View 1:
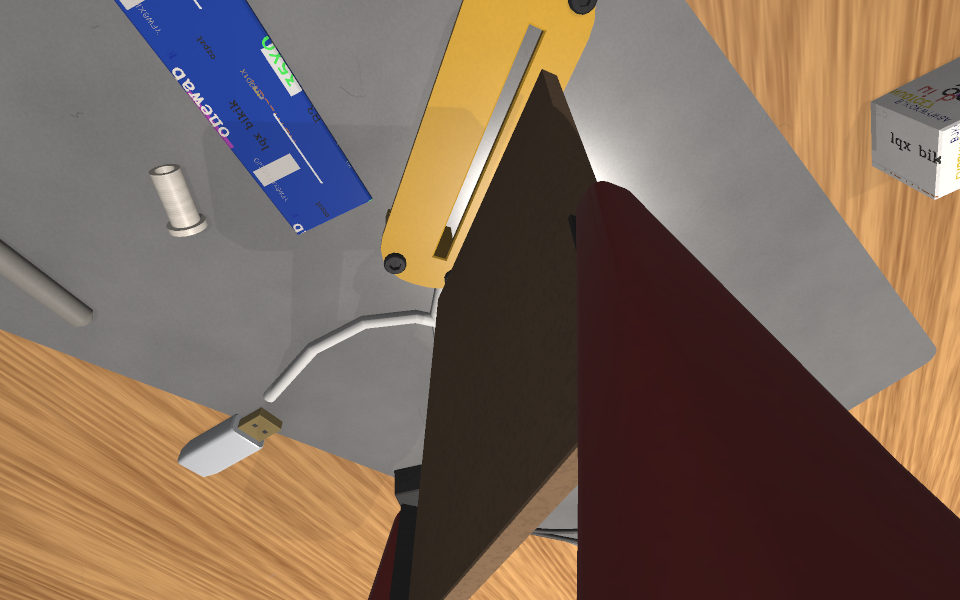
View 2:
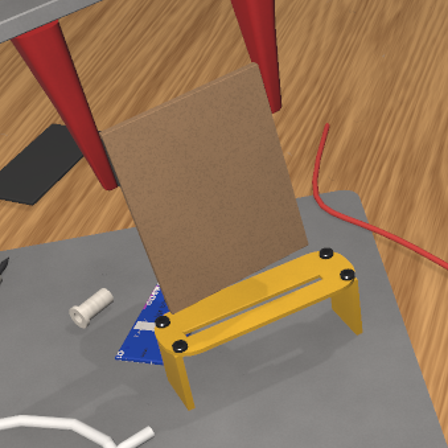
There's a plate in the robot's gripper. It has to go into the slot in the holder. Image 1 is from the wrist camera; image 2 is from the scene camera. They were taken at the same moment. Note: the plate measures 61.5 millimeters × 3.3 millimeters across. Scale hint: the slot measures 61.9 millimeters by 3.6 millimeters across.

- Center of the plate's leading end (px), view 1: (488, 203)
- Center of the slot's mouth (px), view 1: (482, 157)
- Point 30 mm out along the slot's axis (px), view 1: (502, 214)
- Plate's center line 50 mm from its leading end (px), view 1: (492, 363)
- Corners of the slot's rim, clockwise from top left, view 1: (529, 24), (544, 31), (445, 259), (433, 256)
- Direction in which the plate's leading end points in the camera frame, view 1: [0.00, -0.64, 0.77]
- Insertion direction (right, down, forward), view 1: [-0.13, -0.60, 0.79]
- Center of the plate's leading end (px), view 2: (240, 277)
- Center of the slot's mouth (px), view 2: (254, 304)
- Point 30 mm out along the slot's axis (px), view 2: (244, 244)
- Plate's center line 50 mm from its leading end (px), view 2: (203, 168)
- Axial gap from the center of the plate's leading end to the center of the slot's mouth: 16.4 mm
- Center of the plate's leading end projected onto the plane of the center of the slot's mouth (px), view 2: (246, 309)
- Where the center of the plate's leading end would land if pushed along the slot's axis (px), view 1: (478, 174)

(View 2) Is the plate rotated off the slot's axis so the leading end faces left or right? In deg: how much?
Right, 7 degrees

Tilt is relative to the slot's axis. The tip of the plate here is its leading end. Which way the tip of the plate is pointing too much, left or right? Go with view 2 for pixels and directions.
It points too much to the right.

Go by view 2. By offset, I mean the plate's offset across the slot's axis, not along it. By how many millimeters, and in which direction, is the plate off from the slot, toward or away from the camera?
2.3 mm toward the camera

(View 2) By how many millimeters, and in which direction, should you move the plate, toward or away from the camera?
2.3 mm away from the camera

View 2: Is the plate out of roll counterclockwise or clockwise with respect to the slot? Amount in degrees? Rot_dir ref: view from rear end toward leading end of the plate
Counterclockwise, 1 degree

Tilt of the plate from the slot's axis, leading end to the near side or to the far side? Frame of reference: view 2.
Near side
